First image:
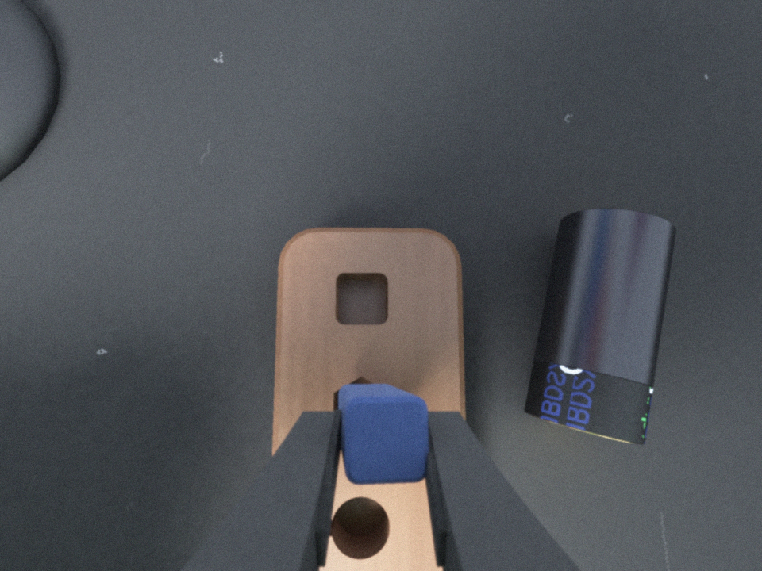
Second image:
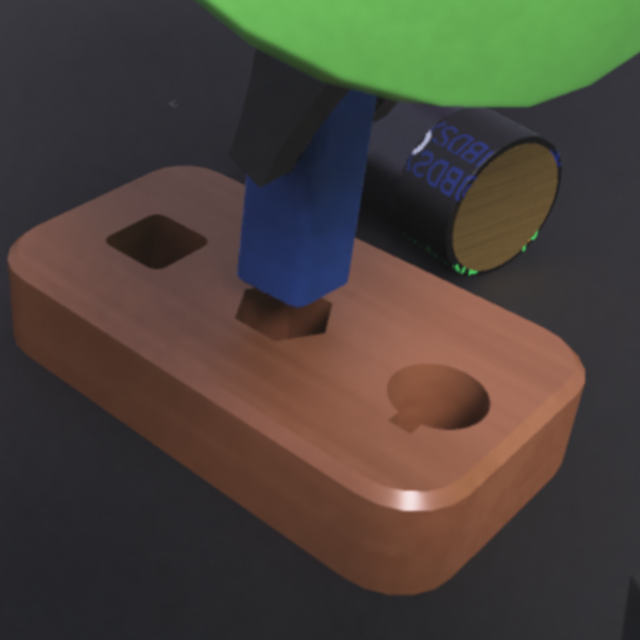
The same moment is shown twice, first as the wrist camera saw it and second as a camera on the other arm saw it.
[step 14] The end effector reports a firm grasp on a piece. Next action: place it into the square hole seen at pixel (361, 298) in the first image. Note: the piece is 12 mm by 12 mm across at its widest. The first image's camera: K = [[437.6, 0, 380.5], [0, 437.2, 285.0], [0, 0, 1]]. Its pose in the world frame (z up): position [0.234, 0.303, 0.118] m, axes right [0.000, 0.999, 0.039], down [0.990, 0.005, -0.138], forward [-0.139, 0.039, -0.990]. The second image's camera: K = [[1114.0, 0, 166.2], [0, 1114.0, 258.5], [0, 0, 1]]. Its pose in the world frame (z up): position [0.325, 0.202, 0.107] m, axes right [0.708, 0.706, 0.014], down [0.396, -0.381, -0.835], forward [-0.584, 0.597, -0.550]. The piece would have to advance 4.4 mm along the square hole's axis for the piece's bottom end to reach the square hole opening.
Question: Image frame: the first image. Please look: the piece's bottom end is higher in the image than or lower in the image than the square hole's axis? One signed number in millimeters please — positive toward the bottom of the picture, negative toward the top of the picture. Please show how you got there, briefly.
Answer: Leading end at (366, 412), square hole at (361, 298)
Gap along the axis ≈ 4.4 mm
Pushed straight in, it lands at (366, 409)
Its miss has a component of 110.9 px toward the bottom of the picture
Scale that way ≈ 4.4 px/mm
Offset = 110.9 / 4.4 = 25.2 mm
=> 25.2

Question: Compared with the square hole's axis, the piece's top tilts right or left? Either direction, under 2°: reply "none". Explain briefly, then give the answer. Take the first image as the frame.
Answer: Leading end at (366, 412)
30 mm back along its center line: (384, 436)
If it were straight, that would be at (367, 442)
The difference has a component of 17.5 px right
At about 6.72 px/mm, that's 17.5 / 6.72 = 2.6 mm
Its top leans asin(2.6 / 30) = 5° that way, so its leading end points left
=> Right

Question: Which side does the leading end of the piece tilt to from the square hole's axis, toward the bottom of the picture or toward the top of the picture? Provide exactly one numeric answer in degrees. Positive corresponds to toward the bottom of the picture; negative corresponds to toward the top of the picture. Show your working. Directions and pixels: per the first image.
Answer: Leading end at (366, 412)
30 mm back along its center line: (384, 436)
If it were straight, that would be at (367, 442)
The difference has a component of 5.8 px toward the top of the picture
At about 6.98 px/mm, that's 5.8 / 6.98 = 0.8 mm
Its top leans asin(0.8 / 30) = 2° that way, so its leading end points toward the bottom of the picture
=> 2

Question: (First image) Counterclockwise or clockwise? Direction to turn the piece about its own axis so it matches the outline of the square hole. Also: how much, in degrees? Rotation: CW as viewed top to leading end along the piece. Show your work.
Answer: Across its leading end, its midline runs from (342, 412) to (389, 411)
Matched to the square hole, that would run from (342, 412) to (389, 411)
So it's rolled about 0°
=> 0°
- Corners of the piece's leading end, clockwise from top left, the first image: (342, 387), (389, 387), (390, 436), (341, 437)
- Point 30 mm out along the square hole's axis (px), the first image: (361, 278)
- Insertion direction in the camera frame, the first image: [-0.04, 0.14, 0.99]
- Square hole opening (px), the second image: (156, 240)
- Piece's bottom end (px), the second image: (291, 282)
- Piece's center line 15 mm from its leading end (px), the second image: (304, 182)
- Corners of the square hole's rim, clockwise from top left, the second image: (99, 240), (157, 211), (213, 241), (156, 272)
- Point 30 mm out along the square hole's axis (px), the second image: (158, 56)
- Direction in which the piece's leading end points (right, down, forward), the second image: [-0.06, 0.88, 0.48]
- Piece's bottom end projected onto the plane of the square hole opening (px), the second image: (289, 307)

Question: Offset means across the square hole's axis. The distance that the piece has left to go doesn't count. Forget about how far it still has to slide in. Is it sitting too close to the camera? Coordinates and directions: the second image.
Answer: Yes

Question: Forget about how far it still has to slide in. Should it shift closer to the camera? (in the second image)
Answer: No
